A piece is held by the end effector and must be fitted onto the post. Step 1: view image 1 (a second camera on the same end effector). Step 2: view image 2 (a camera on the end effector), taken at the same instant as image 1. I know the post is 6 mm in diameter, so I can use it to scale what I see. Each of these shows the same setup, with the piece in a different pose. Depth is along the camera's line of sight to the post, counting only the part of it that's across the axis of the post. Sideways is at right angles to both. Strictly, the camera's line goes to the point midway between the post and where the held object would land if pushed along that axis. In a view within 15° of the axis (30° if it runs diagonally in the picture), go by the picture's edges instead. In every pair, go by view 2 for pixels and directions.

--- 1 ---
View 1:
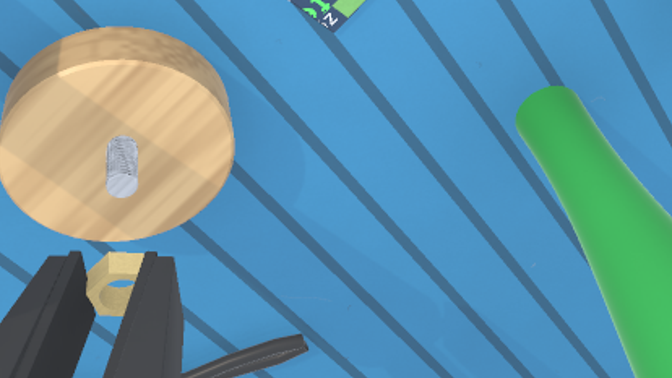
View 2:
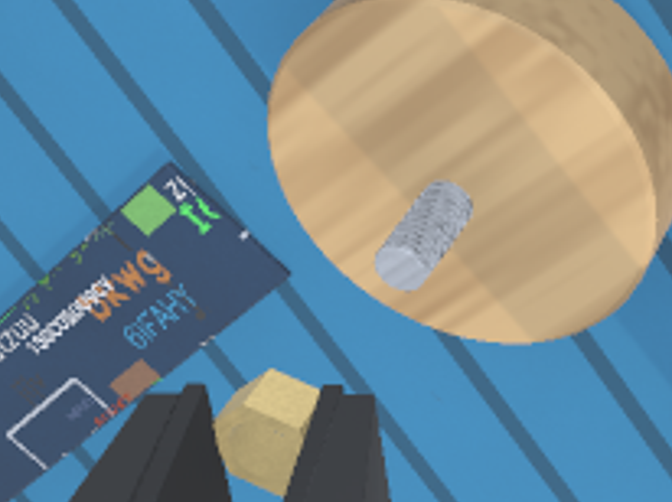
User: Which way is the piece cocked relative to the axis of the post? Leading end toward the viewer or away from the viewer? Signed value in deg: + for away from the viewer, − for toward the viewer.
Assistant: 0
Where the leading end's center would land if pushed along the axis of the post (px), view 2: (399, 267)

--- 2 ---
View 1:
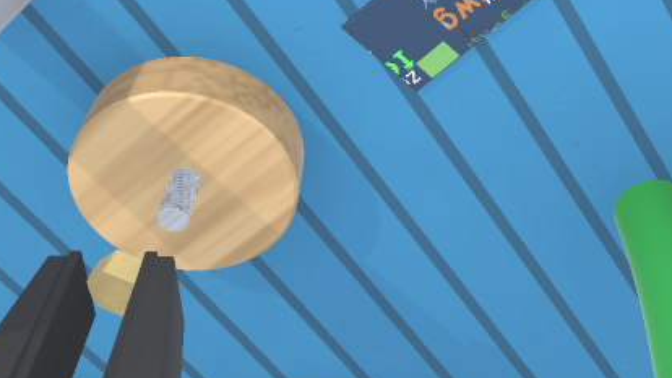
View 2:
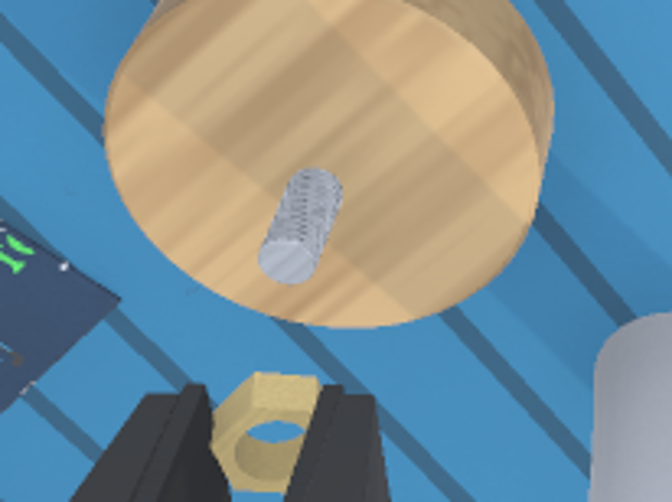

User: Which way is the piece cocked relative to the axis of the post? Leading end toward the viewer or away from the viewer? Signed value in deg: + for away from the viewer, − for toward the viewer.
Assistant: 8
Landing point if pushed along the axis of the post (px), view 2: (321, 292)

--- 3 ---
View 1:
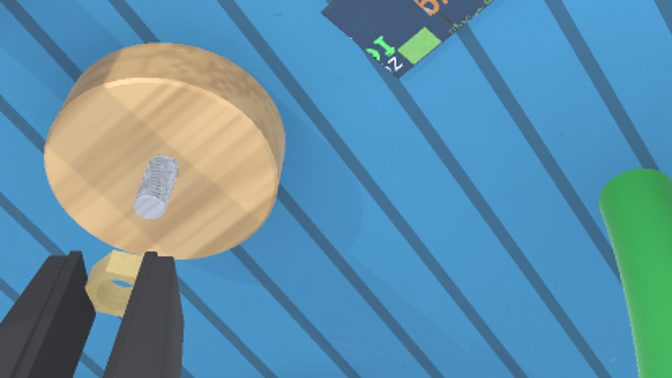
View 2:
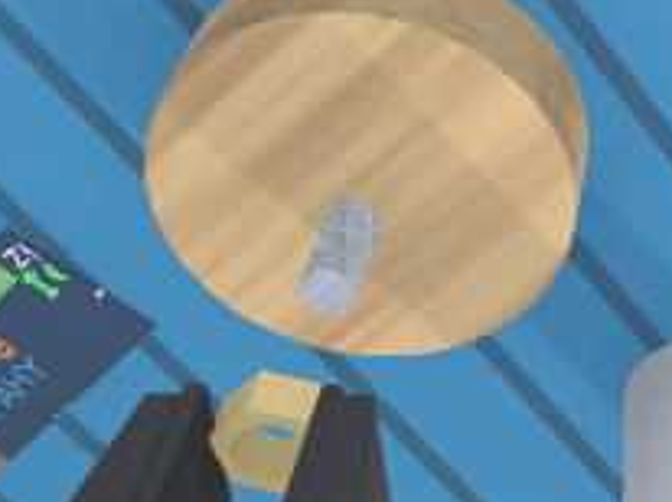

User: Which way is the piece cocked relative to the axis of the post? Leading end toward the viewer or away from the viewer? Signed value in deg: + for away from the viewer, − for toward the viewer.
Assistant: 0
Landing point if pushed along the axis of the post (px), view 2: (326, 295)

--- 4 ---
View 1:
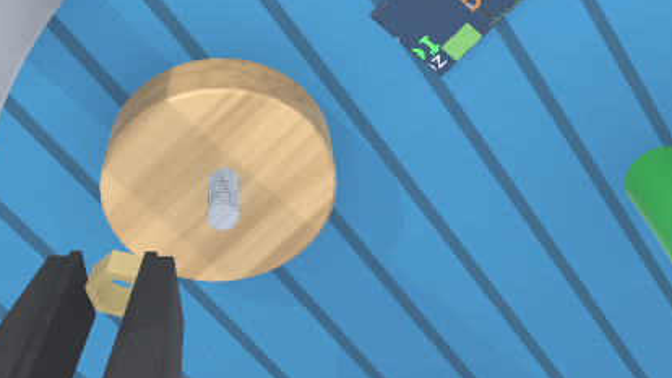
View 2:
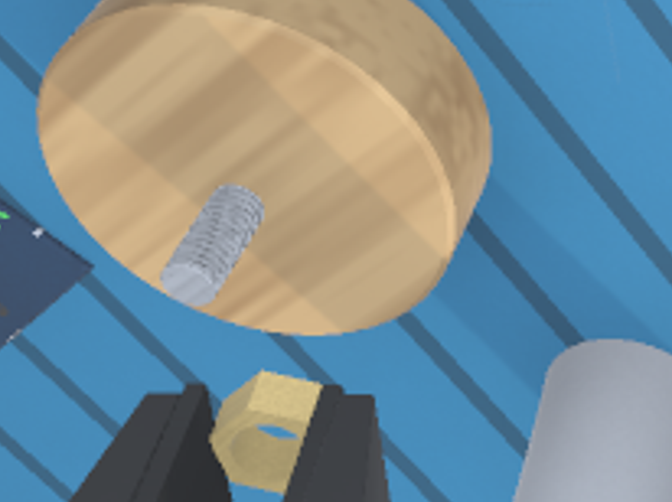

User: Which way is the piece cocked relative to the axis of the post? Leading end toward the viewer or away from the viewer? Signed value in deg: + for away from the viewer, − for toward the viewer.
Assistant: 9
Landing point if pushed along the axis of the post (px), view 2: (338, 308)

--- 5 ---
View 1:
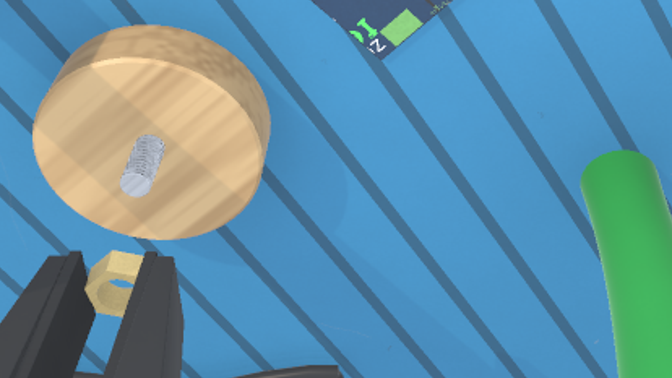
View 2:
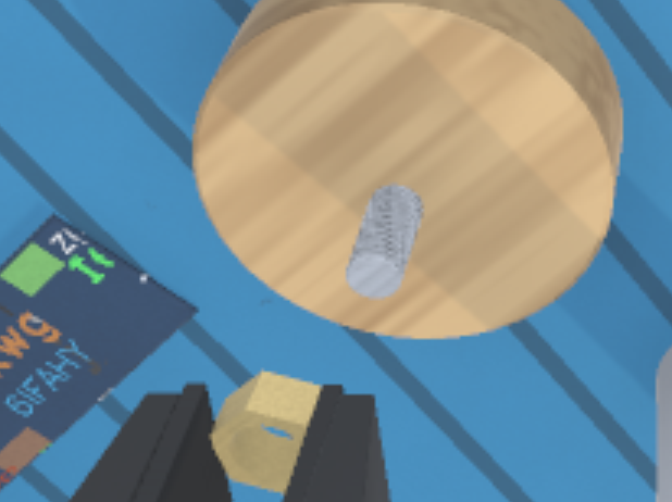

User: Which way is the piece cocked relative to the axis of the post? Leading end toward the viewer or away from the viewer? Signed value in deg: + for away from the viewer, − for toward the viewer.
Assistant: -2
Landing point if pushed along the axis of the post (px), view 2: (338, 265)

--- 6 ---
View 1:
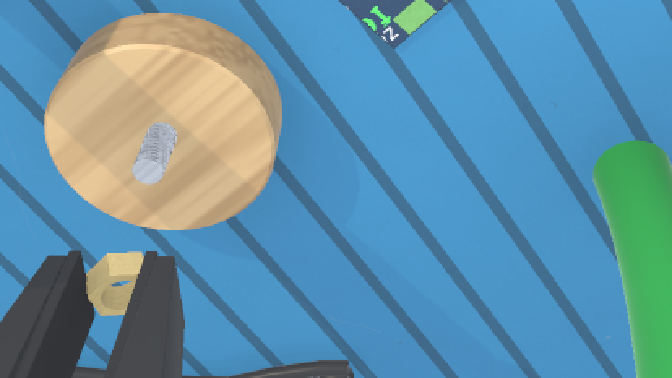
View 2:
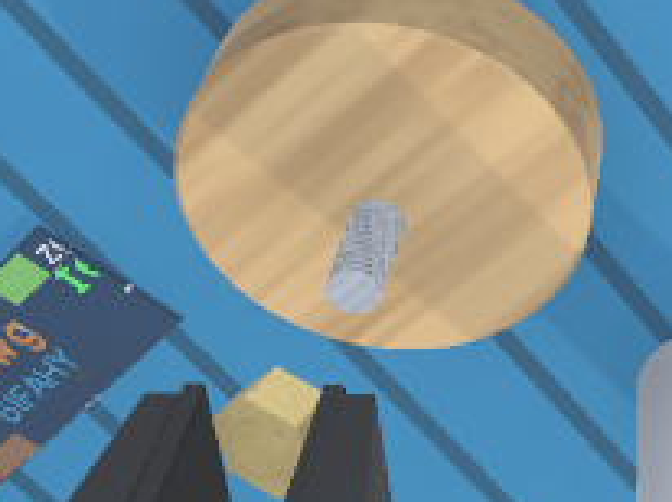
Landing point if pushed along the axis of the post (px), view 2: (347, 262)
